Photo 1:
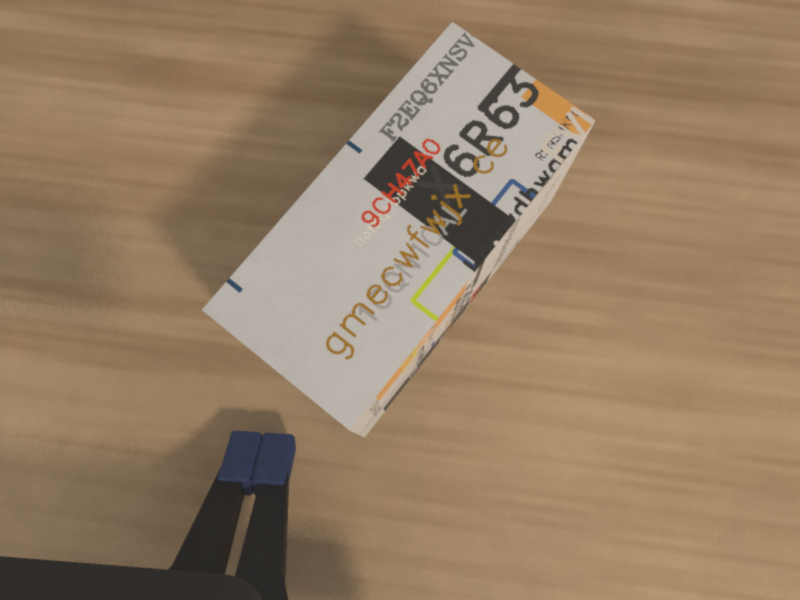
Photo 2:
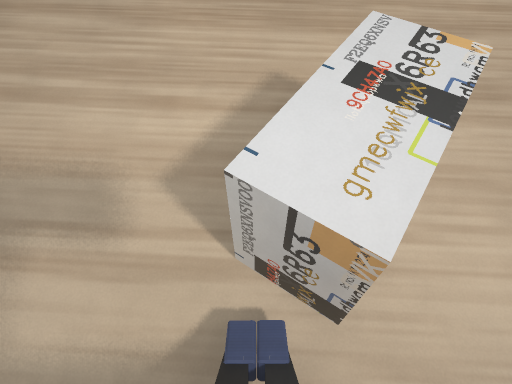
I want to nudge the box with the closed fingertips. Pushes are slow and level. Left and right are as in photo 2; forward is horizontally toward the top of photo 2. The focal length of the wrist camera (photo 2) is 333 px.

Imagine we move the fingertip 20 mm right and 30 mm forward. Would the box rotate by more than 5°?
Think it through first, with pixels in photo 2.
The push goes from (256, 328) to (311, 241).
In photo 2, it goes mostly up.
The center of mass is at (356, 159). Projected to the push's height, it's at (344, 190).
The push's line passes through the center of mass.
Pushing up, through the center of mass, slides it with almost no turn.
Answer: No
